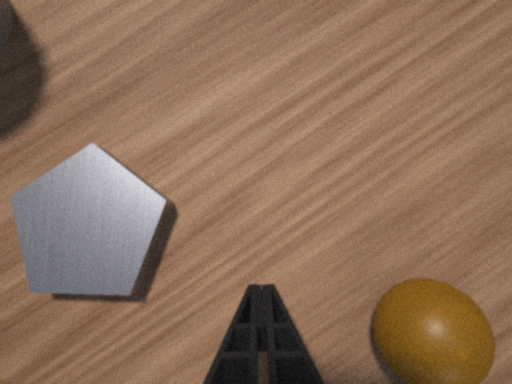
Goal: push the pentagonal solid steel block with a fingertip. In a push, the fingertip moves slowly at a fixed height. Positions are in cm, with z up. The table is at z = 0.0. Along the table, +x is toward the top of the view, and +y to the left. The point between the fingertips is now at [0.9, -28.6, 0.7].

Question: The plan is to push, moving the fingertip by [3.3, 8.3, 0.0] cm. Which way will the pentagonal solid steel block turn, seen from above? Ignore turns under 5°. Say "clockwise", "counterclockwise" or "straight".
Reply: straight

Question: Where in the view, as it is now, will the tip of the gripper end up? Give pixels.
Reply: [101, 230]

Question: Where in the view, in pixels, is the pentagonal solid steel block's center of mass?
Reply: [93, 224]

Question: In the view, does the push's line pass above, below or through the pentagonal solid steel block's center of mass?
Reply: Through it

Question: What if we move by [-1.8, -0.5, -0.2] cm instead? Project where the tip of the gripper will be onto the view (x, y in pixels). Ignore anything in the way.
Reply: [272, 332]
